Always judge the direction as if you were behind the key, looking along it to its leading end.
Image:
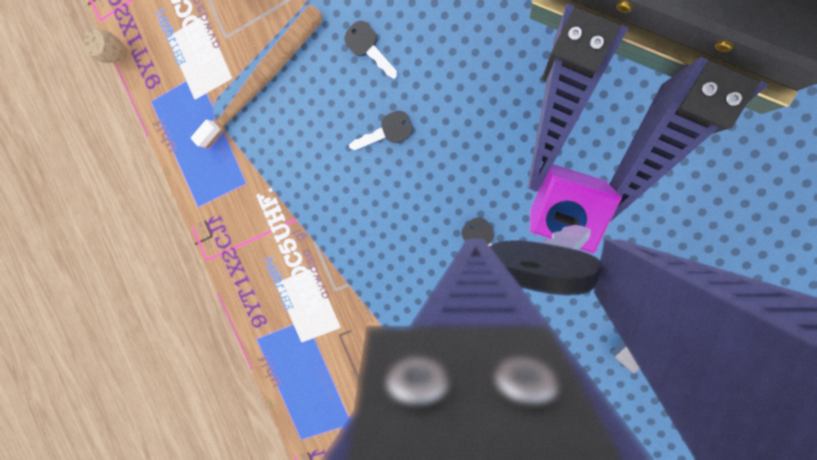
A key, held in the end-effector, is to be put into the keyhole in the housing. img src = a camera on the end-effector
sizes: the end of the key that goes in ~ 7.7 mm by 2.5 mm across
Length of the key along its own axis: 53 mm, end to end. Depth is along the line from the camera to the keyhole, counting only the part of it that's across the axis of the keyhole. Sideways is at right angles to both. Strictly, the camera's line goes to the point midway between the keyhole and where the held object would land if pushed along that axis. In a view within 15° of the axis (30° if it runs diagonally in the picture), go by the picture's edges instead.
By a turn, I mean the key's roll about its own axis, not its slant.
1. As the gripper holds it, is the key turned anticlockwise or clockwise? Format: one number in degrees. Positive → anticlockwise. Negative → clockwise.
-3
